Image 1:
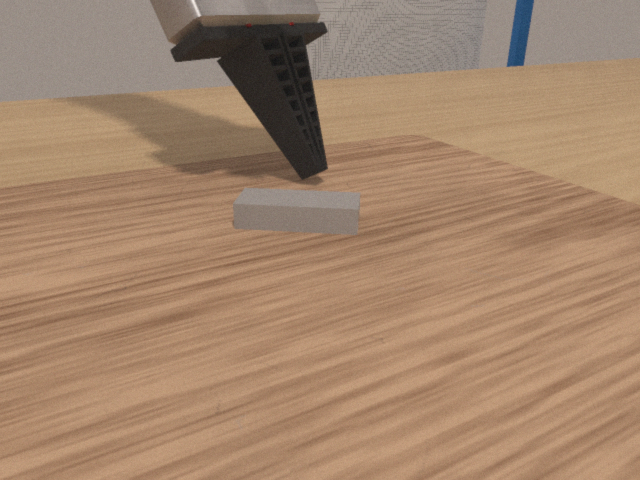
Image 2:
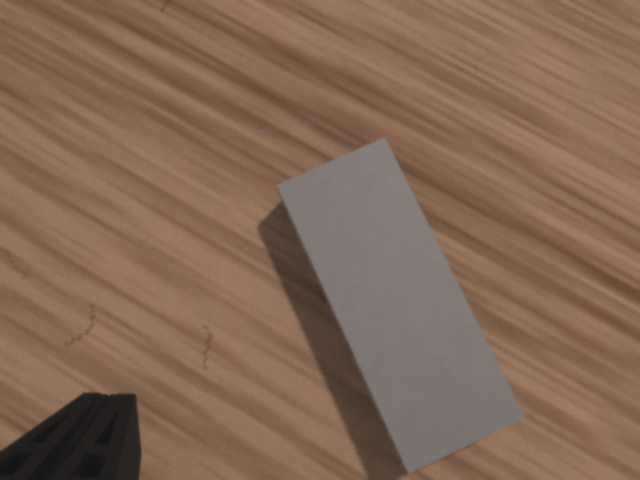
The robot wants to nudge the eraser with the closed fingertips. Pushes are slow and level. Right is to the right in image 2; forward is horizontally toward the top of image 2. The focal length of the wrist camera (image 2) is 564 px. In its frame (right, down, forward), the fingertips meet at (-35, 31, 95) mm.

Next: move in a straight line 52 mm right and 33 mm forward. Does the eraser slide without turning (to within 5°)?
No

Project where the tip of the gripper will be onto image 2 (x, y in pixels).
(415, 229)

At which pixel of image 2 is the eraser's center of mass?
(392, 299)
